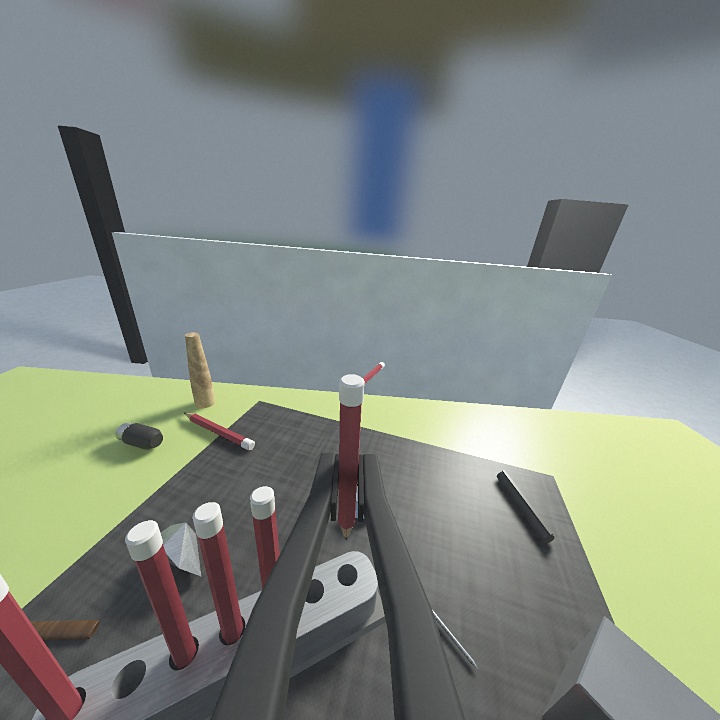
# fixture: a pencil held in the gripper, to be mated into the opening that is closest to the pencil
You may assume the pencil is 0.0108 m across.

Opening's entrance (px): [347, 574]
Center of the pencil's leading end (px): [346, 539]
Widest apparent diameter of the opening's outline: 22 px
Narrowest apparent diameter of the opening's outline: 20 px
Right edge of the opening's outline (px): [357, 575]
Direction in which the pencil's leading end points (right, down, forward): [-0.04, 0.89, 0.45]
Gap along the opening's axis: 37.9 mm
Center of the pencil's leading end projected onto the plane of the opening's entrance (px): [344, 579]
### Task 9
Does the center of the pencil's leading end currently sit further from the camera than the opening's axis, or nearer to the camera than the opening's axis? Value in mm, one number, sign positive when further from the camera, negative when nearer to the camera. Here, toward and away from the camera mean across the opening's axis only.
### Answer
-2.6
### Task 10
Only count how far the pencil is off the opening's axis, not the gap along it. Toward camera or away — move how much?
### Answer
2.6 mm away from the camera.
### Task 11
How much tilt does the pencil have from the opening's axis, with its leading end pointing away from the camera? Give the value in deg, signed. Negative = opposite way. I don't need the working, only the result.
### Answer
5
